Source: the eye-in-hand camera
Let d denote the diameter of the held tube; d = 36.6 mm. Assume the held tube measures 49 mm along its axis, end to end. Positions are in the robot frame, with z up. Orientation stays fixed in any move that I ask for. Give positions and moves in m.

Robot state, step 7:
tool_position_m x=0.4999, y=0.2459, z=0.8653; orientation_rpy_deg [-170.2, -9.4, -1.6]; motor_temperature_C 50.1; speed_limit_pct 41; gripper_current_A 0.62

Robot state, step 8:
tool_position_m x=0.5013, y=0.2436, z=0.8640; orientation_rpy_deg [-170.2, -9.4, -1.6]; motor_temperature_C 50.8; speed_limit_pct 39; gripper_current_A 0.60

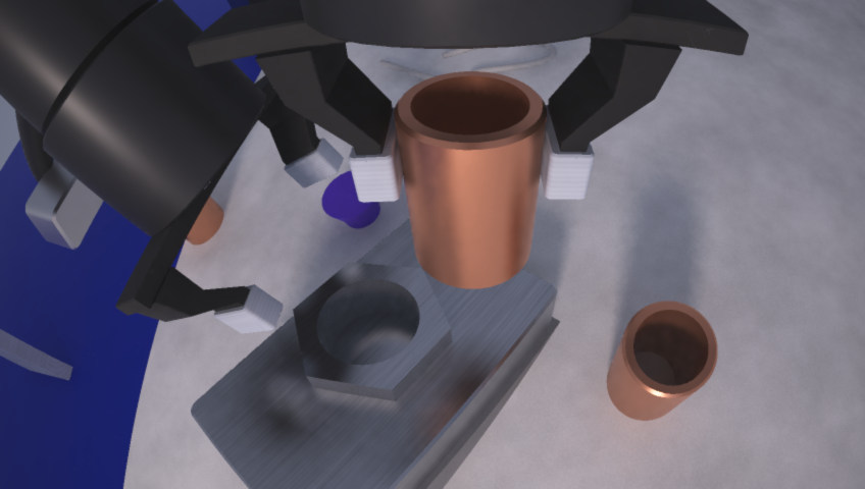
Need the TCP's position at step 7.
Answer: x=0.4999, y=0.2459, z=0.8653
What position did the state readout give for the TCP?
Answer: x=0.5013, y=0.2436, z=0.8640
